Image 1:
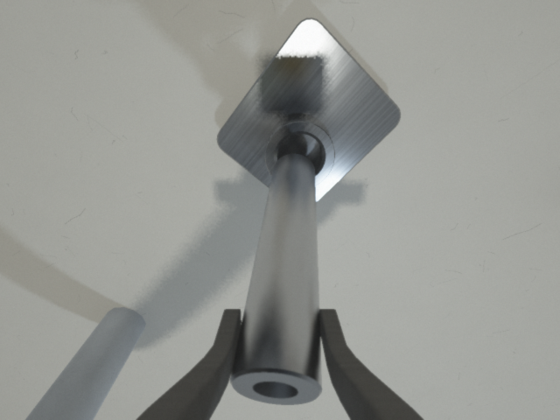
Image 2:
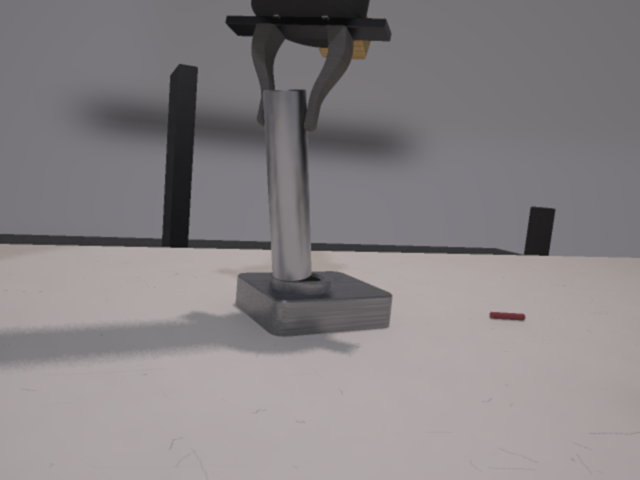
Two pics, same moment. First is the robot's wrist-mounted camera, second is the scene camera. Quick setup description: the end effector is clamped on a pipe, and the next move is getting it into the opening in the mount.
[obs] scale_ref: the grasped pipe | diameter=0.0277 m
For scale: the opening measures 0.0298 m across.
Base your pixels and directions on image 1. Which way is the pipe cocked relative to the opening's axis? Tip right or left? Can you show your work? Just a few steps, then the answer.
Tip at (294, 172)
50 mm back along its center line: (289, 223)
If it were straight, that would be at (294, 207)
The difference has a component of 5.5 px left
At about 1.99 px/mm, that's 5.5 / 1.99 = 2.8 mm
Its back end leans asin(2.8 / 50) = 3° that way, so its tip points right
Answer: Right
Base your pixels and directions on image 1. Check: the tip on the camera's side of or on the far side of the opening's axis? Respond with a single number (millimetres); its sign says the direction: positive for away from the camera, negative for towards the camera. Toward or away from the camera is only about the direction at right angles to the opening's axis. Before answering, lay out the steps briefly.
Image 1: tip at (294, 172), opening at (299, 157)
Image 2: tip at (292, 273), opening at (301, 276)
Let g be the gap along the axis, d the offset away from image 1's camera, and s the offset to the right in image 1
s ≈ -4.1 mm
In image 1 it looks 9.4 mm out along the axis: 0.29 g + 0.96 d + 0.04 s = 9.4
In image 2 it looks 1.3 mm out along the axis: 0.98 g - 0.2 d - 0.06 s = 1.3
Solving: g = 2.9 mm, d = 9.1 mm
Answer: 9.1
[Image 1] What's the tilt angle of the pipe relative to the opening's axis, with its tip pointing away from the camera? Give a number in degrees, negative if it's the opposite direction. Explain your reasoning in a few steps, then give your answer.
If it were straight, the pipe would be seen about 20° from end-on
It's seen about 31° from end-on
Its back end leans 31 - 20 = 11° away from the camera, so its tip points towards the camera
Answer: -11
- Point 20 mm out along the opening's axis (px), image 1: (300, 167)
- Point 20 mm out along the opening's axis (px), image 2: (303, 249)
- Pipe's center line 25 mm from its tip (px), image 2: (290, 239)
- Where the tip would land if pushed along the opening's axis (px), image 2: (291, 277)
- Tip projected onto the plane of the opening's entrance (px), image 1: (293, 171)
